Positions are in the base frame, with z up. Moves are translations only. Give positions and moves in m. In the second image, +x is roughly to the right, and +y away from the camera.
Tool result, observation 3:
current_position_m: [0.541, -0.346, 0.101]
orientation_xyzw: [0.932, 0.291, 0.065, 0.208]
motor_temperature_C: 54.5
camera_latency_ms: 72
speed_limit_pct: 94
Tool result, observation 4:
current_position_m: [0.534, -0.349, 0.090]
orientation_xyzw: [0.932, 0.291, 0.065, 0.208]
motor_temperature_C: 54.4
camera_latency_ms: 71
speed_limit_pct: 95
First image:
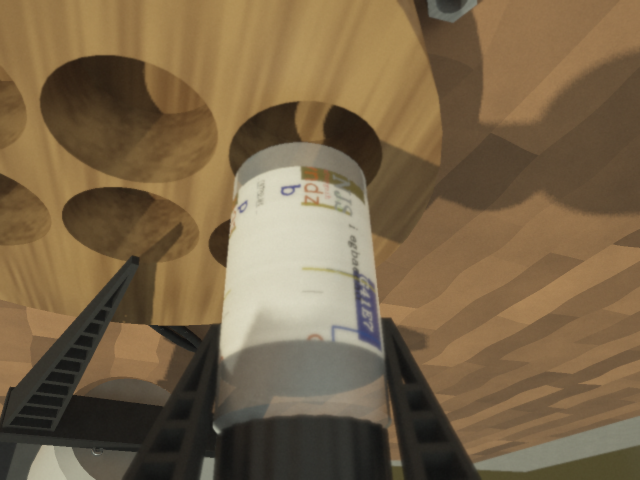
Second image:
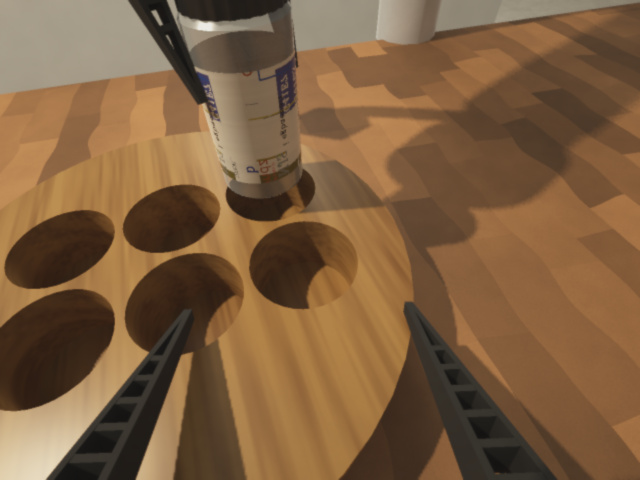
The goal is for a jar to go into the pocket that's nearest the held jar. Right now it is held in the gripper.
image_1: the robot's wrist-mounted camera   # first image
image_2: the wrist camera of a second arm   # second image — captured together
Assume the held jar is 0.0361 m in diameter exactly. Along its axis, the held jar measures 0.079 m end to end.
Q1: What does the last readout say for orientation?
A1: [0.932, 0.291, 0.065, 0.208]
